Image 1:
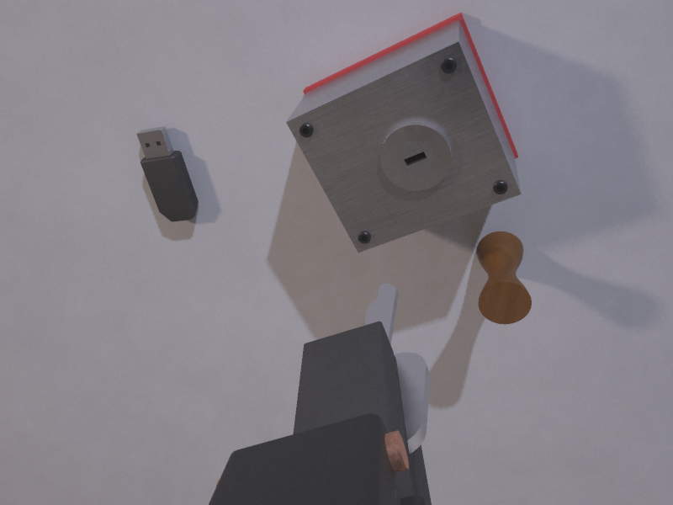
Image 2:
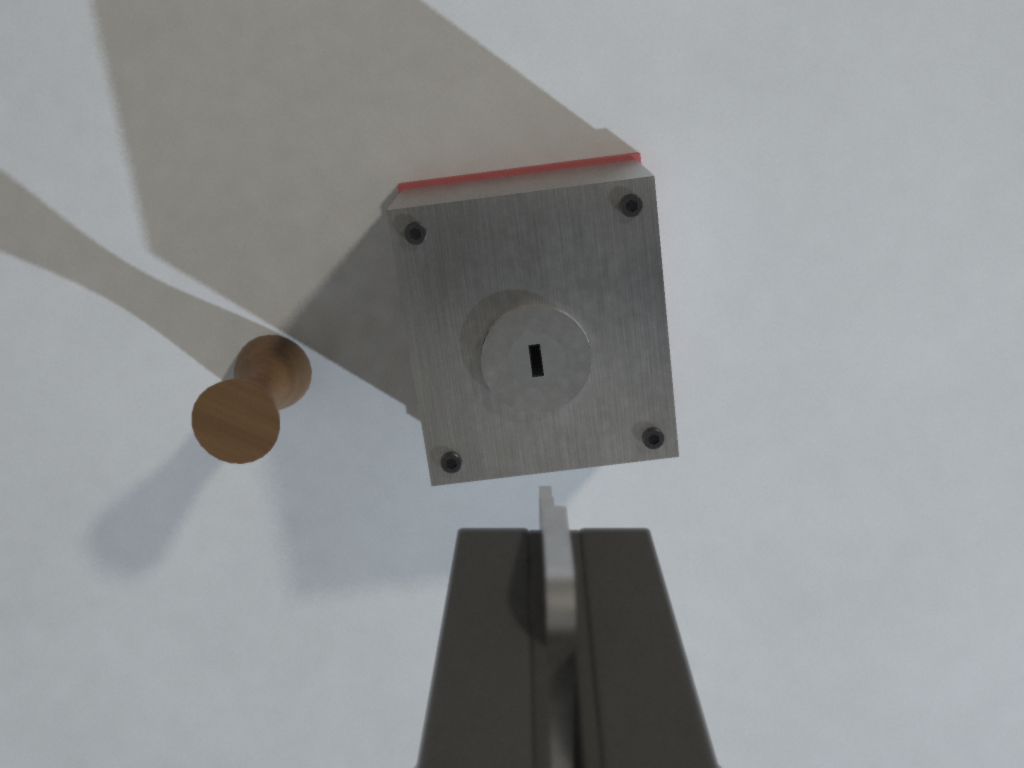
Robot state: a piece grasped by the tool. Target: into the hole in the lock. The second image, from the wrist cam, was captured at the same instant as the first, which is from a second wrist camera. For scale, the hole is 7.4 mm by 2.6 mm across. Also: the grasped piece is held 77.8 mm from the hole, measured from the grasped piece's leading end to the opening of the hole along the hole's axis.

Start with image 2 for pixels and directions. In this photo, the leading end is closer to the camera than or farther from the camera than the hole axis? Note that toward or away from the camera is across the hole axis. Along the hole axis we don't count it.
closer

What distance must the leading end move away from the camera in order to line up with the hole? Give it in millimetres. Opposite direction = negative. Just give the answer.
+2.4

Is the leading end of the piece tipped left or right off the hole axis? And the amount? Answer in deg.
0°

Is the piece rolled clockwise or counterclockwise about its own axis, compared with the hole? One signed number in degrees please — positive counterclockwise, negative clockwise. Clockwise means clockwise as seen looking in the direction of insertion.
-7
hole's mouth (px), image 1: (415,158)
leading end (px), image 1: (385,286)
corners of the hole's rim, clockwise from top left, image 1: (403,159), (423,151), (426,158), (407,166)
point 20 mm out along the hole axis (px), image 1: (411,183)
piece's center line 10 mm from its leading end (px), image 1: (380,311)
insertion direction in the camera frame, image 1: [0.17, -0.51, 0.84]
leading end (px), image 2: (544,492)
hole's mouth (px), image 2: (536,360)
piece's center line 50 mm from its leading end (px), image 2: (559,685)
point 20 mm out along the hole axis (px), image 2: (538,388)
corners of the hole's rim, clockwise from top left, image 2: (528,345), (540,343), (544,375), (532,377)
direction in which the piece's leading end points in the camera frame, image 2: [0.00, -0.29, 0.96]
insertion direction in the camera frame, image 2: [0.00, -0.29, 0.96]
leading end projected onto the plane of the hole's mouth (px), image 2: (534,350)
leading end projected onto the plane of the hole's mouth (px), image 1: (408,161)
